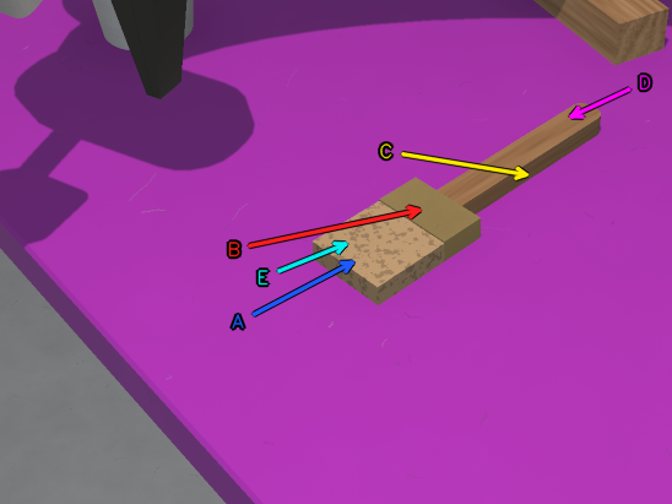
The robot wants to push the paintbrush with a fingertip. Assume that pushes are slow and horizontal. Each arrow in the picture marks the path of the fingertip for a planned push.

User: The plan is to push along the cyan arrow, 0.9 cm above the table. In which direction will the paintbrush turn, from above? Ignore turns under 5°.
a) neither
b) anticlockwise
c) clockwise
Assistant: a
